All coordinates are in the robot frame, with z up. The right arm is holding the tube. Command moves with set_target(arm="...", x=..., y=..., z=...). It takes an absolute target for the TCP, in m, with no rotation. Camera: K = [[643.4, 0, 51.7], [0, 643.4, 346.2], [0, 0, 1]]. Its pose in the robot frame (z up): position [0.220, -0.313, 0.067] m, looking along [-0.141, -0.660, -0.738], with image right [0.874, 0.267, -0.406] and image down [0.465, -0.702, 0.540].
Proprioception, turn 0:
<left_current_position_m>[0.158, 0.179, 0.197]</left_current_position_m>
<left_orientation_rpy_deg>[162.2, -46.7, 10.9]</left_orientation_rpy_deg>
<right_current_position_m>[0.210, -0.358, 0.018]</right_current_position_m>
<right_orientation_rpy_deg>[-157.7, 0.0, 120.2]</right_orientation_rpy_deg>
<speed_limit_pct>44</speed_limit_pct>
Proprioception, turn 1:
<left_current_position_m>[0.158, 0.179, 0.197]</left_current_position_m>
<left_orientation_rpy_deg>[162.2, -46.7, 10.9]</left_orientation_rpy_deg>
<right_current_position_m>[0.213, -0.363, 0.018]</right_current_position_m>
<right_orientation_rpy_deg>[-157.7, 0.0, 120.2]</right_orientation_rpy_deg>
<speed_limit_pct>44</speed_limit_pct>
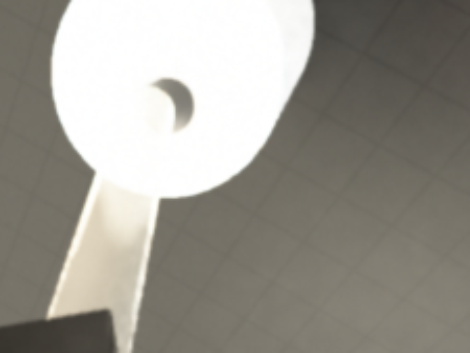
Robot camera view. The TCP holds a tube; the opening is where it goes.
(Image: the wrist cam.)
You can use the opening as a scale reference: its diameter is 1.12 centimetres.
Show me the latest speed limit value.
44%
